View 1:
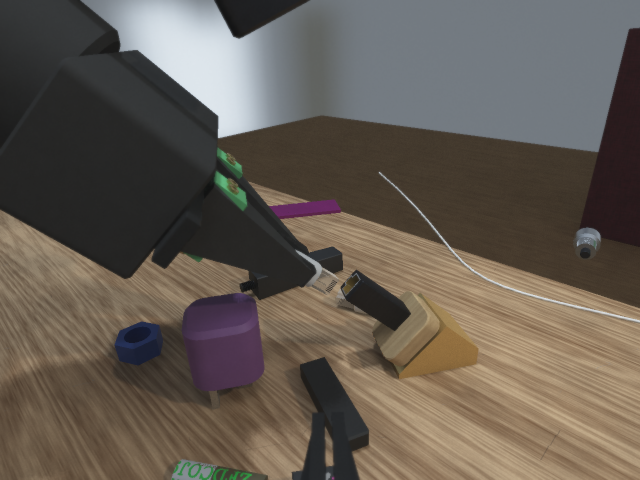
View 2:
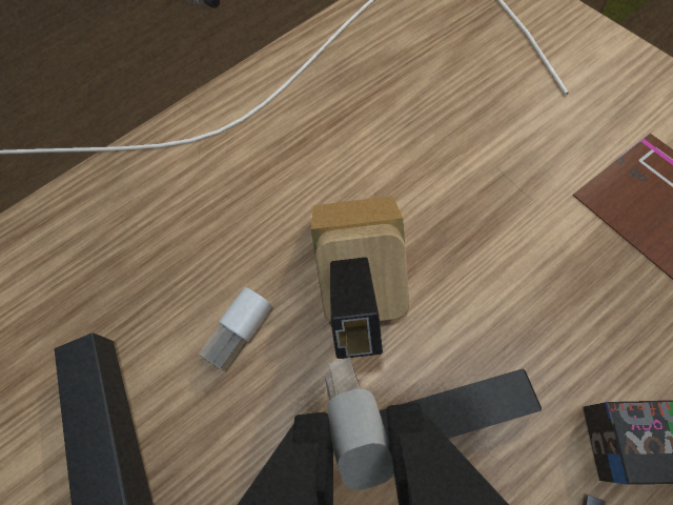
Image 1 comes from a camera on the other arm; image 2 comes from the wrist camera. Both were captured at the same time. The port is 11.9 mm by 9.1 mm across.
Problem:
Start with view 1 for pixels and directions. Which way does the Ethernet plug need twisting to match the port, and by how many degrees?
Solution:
Clockwise, 8°

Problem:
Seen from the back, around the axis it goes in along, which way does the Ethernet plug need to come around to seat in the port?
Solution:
Clockwise

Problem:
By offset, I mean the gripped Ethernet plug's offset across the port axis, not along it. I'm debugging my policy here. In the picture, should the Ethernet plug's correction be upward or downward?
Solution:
Upward

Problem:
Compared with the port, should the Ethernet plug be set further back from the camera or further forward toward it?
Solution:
Further forward

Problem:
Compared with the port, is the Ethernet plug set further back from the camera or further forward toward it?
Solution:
Further back

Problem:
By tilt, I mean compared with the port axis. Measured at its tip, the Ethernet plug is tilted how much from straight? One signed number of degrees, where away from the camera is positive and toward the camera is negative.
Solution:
+7°

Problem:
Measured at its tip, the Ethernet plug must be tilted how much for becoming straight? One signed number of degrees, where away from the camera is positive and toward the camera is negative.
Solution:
-7°
